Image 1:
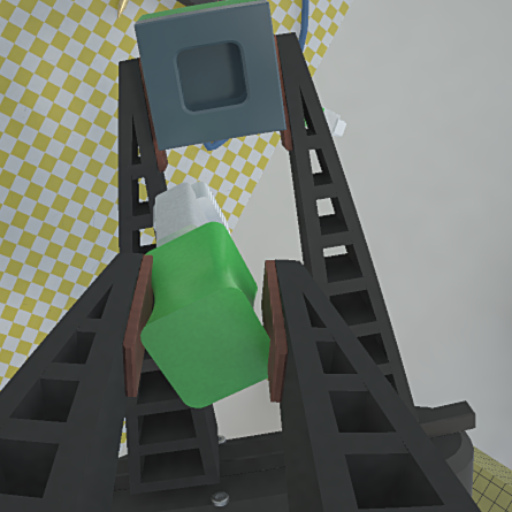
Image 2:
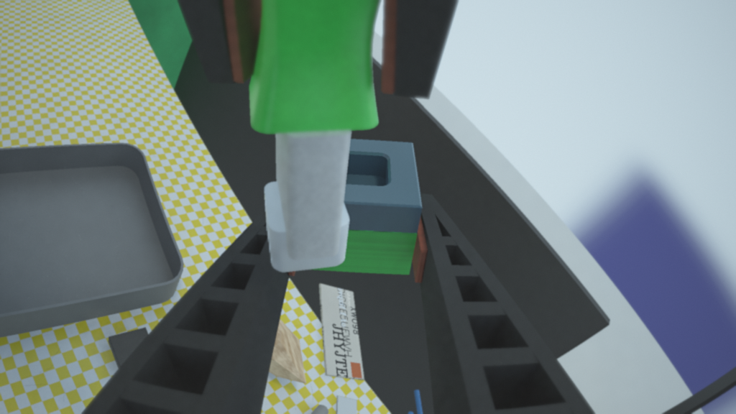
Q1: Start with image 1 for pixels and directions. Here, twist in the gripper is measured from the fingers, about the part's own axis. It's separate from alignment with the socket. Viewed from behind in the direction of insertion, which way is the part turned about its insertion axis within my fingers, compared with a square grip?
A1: Anticlockwise
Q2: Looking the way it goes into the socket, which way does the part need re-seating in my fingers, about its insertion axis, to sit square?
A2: Clockwise
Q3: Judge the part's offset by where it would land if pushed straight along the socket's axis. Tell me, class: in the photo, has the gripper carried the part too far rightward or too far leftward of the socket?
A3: It has carried it too far leftward.
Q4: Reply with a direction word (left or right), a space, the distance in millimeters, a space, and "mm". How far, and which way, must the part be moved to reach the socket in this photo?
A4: right 6 mm
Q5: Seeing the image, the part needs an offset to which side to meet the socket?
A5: The right
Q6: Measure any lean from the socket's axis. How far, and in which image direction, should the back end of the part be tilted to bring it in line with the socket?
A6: 4° to the left
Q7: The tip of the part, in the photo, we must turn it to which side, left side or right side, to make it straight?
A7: right
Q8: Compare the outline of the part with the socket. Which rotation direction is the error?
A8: Counterclockwise
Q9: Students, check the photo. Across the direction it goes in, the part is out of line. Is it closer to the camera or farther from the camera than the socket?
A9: Farther
